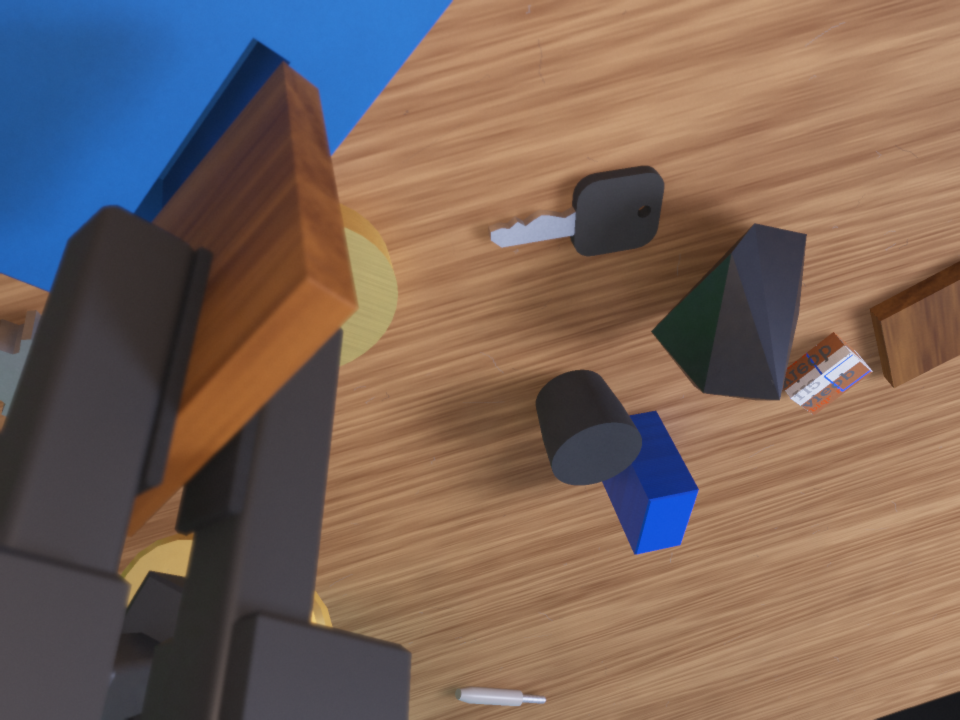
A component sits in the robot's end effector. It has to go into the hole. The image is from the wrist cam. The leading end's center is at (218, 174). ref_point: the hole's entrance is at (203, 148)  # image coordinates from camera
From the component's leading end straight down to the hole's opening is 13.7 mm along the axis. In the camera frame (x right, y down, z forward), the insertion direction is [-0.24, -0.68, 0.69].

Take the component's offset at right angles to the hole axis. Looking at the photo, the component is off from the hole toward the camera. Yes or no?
Yes
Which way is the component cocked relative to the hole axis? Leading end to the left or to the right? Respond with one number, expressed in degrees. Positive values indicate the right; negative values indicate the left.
+2
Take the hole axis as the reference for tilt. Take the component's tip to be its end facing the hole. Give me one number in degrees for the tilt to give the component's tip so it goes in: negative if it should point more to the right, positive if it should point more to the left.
+2°
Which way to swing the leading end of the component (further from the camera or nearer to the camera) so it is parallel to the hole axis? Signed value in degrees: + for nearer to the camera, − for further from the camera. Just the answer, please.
+3
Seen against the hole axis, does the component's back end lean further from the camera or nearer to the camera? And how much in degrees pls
nearer, 3°
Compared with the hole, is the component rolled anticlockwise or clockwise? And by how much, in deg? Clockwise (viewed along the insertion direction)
clockwise, 4°
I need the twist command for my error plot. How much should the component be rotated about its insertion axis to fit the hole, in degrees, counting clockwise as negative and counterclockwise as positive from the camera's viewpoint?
4°
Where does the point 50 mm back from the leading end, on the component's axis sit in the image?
(212, 374)
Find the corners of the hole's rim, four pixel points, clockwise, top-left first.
(253, 37), (290, 62), (160, 244), (123, 227)
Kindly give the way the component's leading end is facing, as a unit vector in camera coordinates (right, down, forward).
[-0.22, -0.64, 0.73]
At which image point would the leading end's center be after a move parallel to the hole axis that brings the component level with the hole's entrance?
(216, 133)
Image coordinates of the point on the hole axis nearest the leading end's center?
(204, 190)
